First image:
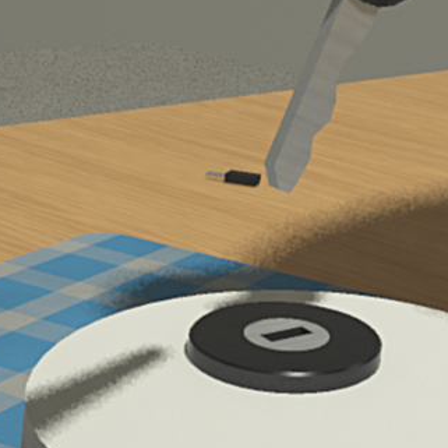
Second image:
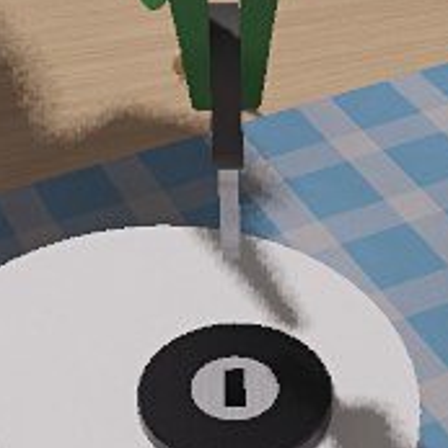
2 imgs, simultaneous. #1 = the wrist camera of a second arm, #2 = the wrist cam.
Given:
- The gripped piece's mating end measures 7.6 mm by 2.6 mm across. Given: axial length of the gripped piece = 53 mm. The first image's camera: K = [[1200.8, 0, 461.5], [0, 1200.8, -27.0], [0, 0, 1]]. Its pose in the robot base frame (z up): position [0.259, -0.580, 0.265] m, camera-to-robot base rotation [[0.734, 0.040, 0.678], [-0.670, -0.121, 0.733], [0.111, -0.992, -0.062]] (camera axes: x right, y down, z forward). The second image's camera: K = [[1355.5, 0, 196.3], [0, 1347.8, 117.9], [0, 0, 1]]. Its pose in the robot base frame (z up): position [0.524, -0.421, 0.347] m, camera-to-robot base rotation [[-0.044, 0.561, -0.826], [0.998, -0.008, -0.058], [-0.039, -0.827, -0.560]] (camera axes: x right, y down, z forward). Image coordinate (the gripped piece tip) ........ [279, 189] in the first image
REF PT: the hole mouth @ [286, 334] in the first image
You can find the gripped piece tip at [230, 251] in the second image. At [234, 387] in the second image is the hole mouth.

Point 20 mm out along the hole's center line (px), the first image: [299, 212]
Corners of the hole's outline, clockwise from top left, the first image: [259, 335], [301, 326], [313, 333], [271, 342]
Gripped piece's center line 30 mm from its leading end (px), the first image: [351, 13]
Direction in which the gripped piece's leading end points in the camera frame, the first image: [-0.36, 0.91, -0.20]
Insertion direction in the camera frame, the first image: [-0.11, 0.99, 0.06]
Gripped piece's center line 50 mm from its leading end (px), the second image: [224, 50]
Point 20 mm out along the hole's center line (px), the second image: [231, 292]
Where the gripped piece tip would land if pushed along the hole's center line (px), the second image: [234, 367]
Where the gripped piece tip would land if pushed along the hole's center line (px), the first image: [263, 339]
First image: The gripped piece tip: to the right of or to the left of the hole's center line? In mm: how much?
Left, 4 mm
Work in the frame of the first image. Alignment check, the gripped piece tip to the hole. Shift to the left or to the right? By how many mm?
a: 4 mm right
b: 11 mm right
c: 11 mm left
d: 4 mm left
a
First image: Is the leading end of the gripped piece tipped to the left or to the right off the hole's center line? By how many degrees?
Left, 17°
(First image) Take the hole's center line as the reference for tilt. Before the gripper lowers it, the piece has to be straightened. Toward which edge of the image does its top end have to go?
Left
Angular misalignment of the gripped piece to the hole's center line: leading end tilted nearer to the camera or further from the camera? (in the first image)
Nearer
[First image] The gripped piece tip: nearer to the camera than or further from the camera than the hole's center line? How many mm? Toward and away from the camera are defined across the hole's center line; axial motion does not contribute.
Nearer, 3 mm
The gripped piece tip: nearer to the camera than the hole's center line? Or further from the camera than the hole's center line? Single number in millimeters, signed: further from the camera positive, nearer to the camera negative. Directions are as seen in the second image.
4
